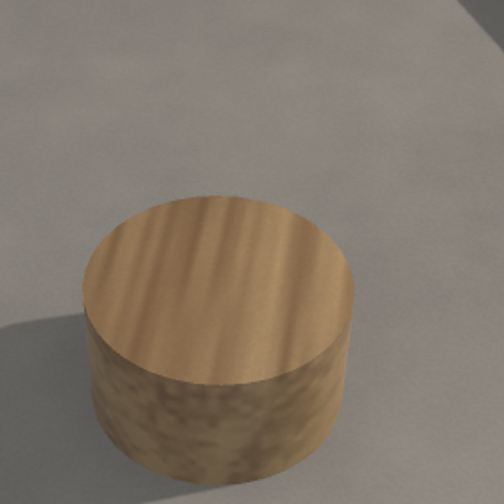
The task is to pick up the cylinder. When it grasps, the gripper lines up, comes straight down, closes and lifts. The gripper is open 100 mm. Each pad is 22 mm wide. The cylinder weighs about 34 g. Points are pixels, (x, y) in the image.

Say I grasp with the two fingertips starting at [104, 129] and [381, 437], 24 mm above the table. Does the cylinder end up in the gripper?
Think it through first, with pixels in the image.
Way in: clear.
The fingers overlap it by 4 mm from their tips.
Width at the pads: 50 mm
Once gripped, the pads press on it head-on.
Weight: about 34 g
Center of mass: [217, 336], 6 mm horizontally from the middle of where it's gripped
The pads can hold that.
Answer: Yes
